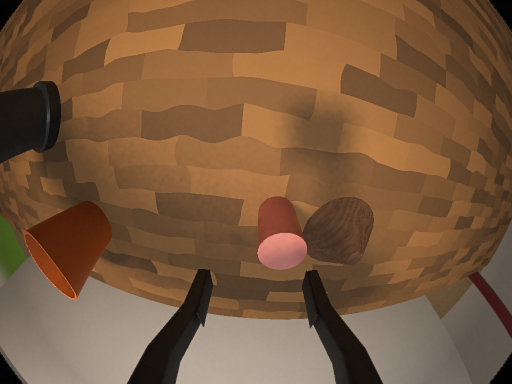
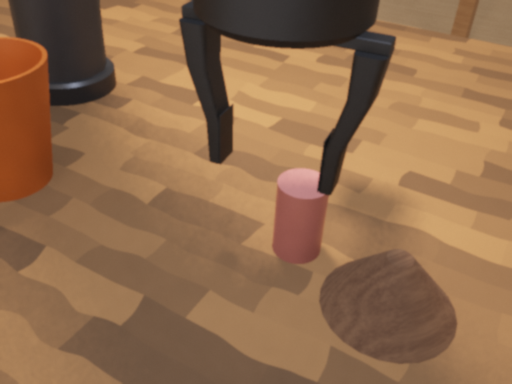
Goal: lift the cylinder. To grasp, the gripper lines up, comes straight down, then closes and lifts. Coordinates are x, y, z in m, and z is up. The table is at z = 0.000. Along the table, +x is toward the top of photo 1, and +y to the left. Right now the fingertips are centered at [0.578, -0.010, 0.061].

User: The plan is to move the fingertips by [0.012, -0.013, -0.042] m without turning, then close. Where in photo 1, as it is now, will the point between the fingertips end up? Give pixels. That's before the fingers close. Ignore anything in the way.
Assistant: [275, 226]

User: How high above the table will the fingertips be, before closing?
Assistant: 0.020 m

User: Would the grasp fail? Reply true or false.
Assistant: false
